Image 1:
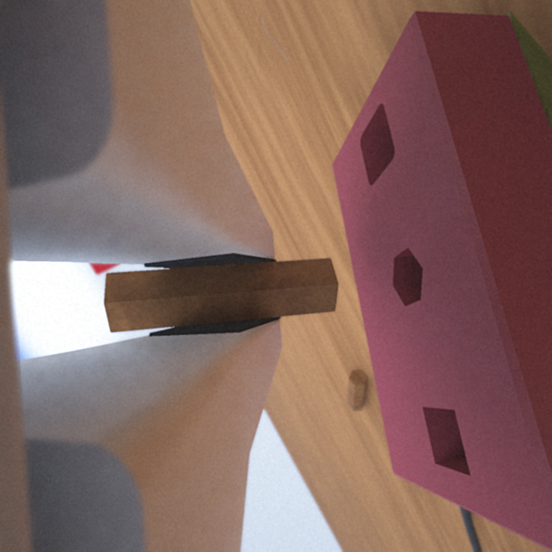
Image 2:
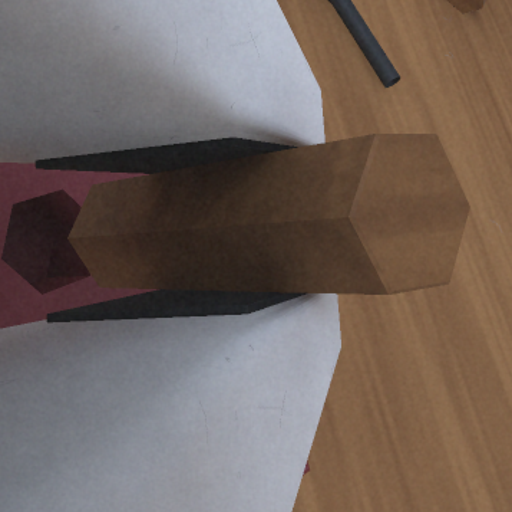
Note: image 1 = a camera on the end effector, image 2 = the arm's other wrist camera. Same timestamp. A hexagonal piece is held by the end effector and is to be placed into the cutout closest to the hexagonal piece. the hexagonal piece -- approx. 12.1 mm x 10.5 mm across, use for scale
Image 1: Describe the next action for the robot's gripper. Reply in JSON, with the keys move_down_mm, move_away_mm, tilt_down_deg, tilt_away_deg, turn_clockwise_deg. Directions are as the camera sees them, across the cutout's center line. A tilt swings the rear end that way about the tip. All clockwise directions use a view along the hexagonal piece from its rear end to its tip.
{"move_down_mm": 0.1, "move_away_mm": 0.2, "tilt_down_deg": 1, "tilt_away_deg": 1, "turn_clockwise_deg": -14}
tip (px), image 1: (328, 284)
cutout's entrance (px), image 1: (406, 277)
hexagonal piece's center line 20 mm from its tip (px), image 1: (229, 292)
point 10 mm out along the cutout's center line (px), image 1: (362, 281)
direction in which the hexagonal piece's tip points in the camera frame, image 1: [0.98, -0.07, 0.20]
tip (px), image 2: (121, 234)
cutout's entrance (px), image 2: (52, 241)
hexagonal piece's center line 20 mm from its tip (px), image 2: (232, 225)
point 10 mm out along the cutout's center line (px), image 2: (90, 236)
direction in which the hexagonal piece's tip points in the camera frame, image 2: [-0.66, 0.07, 0.75]
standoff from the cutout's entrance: 17.5 mm
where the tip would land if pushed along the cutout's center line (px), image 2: (50, 241)
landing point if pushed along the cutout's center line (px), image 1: (407, 277)
